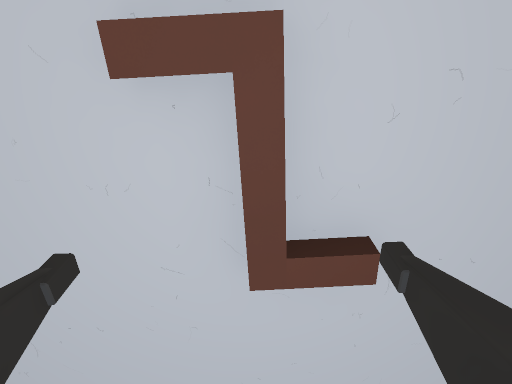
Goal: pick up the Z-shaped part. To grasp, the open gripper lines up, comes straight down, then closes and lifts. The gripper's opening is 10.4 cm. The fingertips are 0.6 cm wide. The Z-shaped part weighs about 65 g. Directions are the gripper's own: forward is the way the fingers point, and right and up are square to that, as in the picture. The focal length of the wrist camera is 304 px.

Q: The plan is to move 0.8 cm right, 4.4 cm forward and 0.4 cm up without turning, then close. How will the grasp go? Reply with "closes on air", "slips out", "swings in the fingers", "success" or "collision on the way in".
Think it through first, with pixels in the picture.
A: Open fingertips: (141, 196) and (362, 188)
Their height above the table: 1.2 cm
Way in: clear.
The fingers overlap it by 0.5 cm from their tips.
Width at the pads: 1.9 cm
Once gripped, the pads press on it head-on.
Weight: about 65 g
Center of mass: (262, 171), 0.9 cm horizontally from the middle of where it's gripped
The pads can hold that.
Answer: success
